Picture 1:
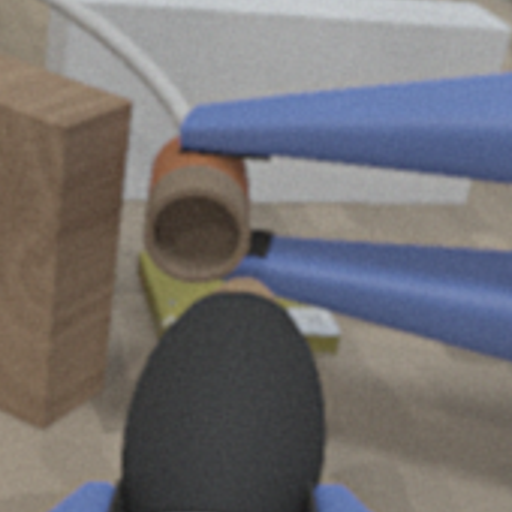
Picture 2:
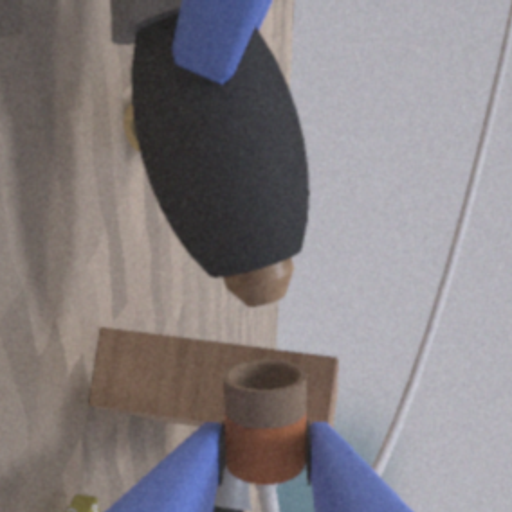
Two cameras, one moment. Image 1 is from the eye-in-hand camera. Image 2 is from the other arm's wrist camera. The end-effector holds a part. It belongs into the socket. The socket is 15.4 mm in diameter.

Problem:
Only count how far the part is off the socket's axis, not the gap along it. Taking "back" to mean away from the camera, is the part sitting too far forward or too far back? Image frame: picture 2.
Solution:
too far forward

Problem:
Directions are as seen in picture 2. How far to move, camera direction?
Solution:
9 mm away from the camera.

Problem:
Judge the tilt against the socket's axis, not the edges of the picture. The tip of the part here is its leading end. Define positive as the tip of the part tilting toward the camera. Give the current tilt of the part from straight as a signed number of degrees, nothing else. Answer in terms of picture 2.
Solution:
6

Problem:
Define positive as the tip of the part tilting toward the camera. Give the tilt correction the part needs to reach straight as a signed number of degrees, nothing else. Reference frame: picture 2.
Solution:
-6

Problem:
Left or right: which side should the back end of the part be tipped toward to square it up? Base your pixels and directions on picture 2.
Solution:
Right

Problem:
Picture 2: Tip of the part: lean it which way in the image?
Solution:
Left

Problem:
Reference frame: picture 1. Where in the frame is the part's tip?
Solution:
x=245, y=295

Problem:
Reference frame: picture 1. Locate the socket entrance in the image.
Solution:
x=195, y=237

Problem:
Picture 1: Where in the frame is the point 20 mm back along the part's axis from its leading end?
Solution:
x=231, y=388

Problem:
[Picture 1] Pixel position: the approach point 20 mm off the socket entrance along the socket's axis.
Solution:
x=191, y=296

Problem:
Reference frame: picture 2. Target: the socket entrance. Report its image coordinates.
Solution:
x=265, y=374

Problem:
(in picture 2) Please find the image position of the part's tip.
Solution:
x=266, y=300

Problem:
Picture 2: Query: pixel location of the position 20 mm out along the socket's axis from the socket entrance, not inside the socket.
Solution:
x=264, y=289

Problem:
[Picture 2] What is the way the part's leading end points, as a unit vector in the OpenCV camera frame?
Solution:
[0.27, 0.90, 0.34]

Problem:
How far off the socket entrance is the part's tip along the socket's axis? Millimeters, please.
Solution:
20 mm

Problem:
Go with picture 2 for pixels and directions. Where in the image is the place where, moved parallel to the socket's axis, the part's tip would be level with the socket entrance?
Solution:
x=266, y=390

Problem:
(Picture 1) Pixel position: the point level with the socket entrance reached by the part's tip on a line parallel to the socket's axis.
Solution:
x=245, y=235

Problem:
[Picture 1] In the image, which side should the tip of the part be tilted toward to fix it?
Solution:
Left

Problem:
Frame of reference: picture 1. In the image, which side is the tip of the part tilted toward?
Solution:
Right
